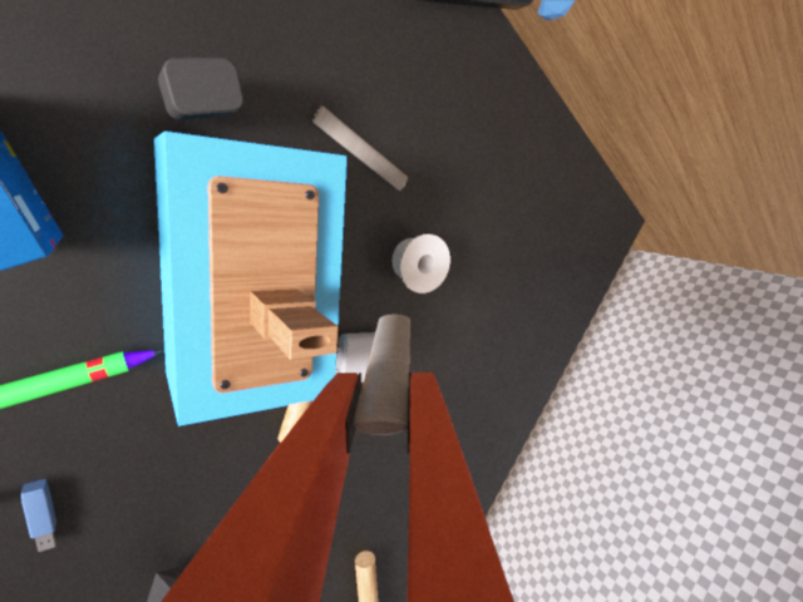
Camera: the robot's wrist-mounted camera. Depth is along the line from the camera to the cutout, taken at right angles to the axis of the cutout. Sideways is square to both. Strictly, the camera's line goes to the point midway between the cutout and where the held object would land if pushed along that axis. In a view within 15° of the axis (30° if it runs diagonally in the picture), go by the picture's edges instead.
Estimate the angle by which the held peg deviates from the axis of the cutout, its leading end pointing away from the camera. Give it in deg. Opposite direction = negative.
+27

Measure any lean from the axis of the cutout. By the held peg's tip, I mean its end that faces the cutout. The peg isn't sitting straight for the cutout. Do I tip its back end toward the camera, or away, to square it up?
Away

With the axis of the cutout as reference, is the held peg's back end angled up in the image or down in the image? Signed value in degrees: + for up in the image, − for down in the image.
-20

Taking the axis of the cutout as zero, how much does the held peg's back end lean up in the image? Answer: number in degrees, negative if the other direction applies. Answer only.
-20

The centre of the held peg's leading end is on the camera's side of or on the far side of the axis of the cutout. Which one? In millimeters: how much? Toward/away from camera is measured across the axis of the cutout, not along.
far side, 13.8 mm

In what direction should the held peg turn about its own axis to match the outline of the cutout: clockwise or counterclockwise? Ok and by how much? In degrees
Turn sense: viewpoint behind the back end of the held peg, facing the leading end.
clockwise, 6°

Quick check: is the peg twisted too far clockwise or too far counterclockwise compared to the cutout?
counterclockwise
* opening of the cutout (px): (314, 342)
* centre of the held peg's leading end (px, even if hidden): (394, 319)
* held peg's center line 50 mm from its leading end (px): (388, 367)
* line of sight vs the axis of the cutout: 29°
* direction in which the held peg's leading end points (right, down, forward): [0.00, -0.26, 0.97]
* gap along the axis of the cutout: 19.0 mm
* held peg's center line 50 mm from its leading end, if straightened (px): (471, 363)
